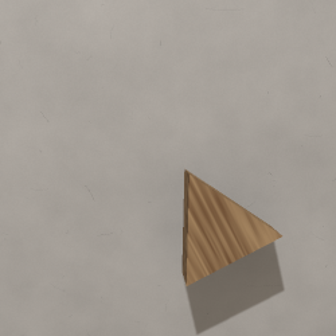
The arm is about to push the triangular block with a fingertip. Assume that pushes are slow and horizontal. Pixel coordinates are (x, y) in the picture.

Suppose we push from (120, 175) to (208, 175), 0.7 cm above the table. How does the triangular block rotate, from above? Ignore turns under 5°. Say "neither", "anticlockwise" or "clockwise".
clockwise
